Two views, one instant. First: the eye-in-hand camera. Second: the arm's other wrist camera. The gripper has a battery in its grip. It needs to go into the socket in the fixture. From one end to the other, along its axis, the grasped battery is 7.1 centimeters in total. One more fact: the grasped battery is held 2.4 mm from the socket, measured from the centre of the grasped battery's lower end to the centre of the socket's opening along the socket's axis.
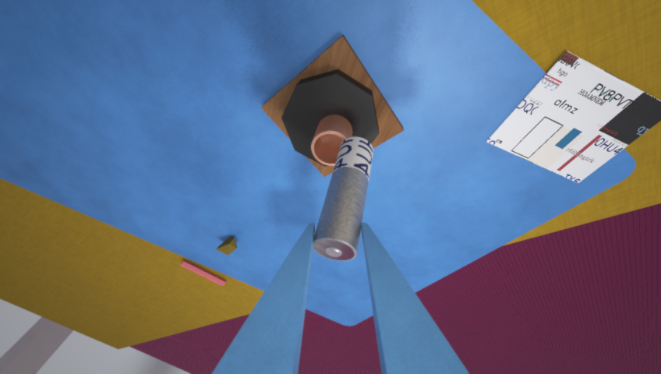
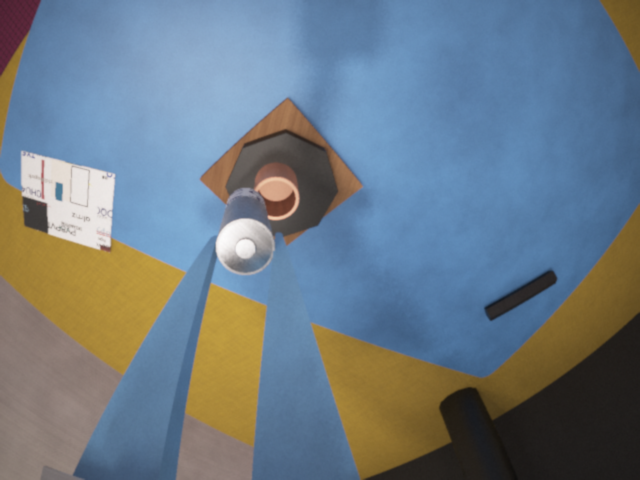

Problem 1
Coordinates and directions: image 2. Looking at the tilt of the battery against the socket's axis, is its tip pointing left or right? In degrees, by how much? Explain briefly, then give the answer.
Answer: Tip at (245, 206)
50 mm back along its center line: (245, 232)
If it were straight, that would be at (236, 256)
The difference has a component of 7.1 px right
At about 2.42 px/mm, that's 7.1 / 2.42 = 2.9 mm
Its tail end leans asin(2.9 / 50) = 3° that way, so its tip points left
Answer: Left, 3 degrees

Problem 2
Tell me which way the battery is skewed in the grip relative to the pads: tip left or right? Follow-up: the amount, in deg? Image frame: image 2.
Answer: Left, 12 degrees

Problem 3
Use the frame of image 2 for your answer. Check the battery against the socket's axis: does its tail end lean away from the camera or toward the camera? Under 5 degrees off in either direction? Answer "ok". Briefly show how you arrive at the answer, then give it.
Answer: Tip at (245, 206)
50 mm back along its center line: (245, 232)
If it were straight, that would be at (236, 256)
The difference has a component of 23.6 px toward the camera
At about 2.09 px/mm, that's 23.6 / 2.09 = 11.3 mm
Its tail end leans asin(11.3 / 50) = 13° that way, so its tip points away from the camera
Answer: Toward

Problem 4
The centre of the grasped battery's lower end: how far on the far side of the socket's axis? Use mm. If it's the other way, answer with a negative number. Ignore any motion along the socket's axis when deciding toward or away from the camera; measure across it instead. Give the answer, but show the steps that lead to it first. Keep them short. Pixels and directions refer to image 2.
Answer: Image 2: tip at (245, 206), socket at (275, 199)
Image 1: tip at (356, 149), socket at (330, 149)
Let g be the gap along the axis, d the offset away from image 2's camera, and s the offset to the right in image 2
s ≈ -16.1 mm
In image 2 it looks 4.0 mm out along the axis: 0.39 g + 0.91 d + 0.1 s = 4.0
In image 1 it looks -3.6 mm out along the axis: 0.5 g - 0.87 d + 0.02 s = -3.6
Solving: g = 2.4 mm, d = 5.1 mm
Answer: 5.1
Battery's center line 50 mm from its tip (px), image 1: (342, 214)
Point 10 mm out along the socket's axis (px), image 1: (328, 157)
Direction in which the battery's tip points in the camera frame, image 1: [0.21, -0.75, 0.63]
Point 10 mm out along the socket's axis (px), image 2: (275, 206)
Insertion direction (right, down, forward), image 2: [-0.11, -0.51, 0.85]
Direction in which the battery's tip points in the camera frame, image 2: [-0.20, -0.31, 0.93]
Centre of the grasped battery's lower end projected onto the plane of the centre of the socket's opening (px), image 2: (246, 204)
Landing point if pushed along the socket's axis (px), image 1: (356, 147)

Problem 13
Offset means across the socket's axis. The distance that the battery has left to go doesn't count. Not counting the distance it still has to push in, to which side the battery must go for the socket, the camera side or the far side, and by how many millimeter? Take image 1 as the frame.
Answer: To the far side, 3.9 mm.

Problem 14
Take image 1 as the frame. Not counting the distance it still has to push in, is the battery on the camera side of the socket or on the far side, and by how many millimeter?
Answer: On the camera side, 3.9 mm.
